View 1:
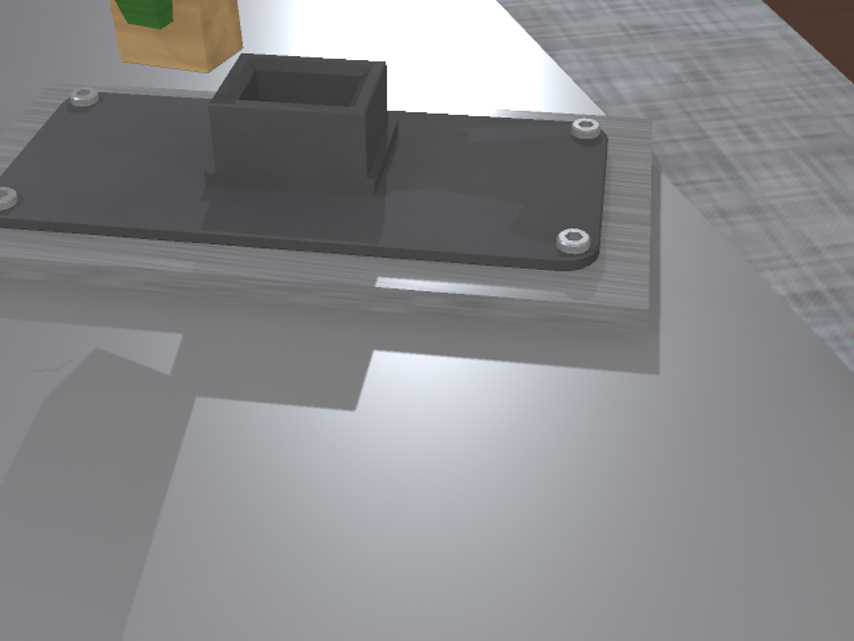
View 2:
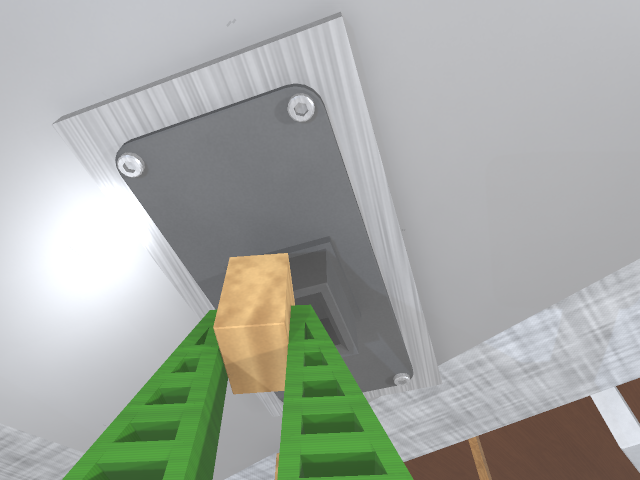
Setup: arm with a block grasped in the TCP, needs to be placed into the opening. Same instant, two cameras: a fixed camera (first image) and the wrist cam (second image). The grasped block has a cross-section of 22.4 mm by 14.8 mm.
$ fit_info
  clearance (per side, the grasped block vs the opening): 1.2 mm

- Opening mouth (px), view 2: (303, 331)

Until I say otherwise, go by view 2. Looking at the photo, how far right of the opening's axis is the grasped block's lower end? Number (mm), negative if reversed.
-11.9
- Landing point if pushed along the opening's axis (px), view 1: (185, 77)
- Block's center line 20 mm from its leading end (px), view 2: (258, 345)
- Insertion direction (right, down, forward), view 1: [0.01, 0.81, 0.59]
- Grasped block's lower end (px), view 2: (265, 287)
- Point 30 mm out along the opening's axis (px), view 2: (301, 422)
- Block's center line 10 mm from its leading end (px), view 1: (175, 11)
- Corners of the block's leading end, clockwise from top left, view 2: (229, 256), (288, 252), (296, 315), (244, 319)

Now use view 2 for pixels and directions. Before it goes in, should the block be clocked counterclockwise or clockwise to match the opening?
counterclockwise

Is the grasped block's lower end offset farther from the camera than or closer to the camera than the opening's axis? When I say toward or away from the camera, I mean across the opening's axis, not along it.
Closer
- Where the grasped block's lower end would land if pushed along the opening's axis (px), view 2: (266, 274)
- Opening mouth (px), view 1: (299, 81)

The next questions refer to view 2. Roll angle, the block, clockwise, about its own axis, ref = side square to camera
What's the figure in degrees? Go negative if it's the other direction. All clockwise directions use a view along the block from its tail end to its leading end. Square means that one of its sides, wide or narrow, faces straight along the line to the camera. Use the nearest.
-13
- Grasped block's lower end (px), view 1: (182, 55)

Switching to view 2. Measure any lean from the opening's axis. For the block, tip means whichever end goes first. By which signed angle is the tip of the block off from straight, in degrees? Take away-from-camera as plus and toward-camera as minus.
+3°

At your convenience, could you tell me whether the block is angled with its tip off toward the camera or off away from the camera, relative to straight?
Away
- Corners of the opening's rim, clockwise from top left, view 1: (255, 61), (362, 68), (347, 102), (234, 95)

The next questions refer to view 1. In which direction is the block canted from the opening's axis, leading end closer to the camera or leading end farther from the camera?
Closer

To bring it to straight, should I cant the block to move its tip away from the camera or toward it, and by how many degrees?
Tip away from the camera, 3°
